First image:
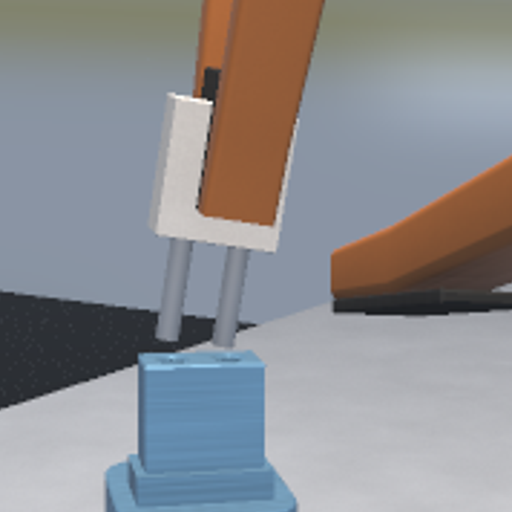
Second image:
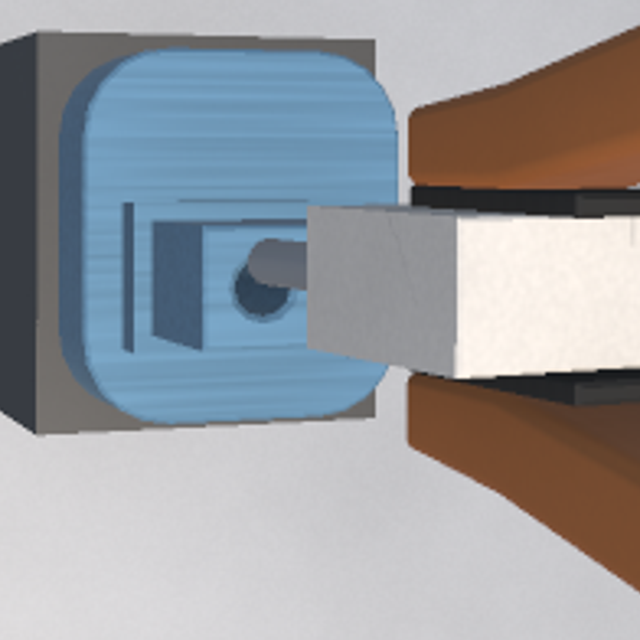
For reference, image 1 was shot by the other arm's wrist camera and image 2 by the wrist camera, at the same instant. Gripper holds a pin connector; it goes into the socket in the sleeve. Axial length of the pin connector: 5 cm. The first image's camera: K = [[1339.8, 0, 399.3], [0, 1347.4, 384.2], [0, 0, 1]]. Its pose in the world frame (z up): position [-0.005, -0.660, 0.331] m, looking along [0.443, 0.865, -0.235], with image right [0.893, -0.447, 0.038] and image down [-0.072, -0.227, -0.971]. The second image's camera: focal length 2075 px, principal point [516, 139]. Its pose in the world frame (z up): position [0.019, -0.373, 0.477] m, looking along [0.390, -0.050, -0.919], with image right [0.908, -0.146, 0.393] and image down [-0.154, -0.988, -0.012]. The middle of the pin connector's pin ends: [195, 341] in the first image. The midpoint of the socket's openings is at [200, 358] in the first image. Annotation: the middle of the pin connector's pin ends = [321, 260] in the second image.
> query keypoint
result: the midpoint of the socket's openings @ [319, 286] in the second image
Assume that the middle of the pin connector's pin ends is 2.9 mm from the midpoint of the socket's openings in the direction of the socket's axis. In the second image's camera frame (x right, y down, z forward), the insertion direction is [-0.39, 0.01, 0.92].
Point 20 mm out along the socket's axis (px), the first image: [201, 263]
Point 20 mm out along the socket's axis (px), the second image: [383, 297]
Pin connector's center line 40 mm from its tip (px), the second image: [527, 285]
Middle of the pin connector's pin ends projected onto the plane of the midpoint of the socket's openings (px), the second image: [312, 258]
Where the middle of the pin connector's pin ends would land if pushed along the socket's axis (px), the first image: [195, 355]

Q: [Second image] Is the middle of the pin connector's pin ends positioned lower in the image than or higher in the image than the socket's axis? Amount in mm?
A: Higher, 3 mm

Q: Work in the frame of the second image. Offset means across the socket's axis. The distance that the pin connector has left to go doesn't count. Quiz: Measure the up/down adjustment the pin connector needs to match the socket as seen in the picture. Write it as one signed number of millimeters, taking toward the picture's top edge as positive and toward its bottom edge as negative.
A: -3 mm

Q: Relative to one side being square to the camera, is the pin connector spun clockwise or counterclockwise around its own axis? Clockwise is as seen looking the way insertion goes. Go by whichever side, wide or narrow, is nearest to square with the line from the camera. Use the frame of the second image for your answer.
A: Counterclockwise

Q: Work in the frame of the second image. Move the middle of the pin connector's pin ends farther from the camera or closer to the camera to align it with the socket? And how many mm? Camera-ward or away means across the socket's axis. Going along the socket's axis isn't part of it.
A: Farther, 1 mm

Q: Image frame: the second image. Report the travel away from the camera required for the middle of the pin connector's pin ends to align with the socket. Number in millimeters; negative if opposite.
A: +1

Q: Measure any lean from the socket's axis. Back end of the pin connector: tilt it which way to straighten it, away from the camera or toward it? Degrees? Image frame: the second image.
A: Toward the camera, 9°

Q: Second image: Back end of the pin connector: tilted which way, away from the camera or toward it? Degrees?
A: Away from the camera, 9°

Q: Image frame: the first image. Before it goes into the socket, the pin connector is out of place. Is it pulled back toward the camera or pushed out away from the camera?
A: Pushed out

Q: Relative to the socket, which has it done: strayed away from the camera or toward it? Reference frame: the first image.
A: away
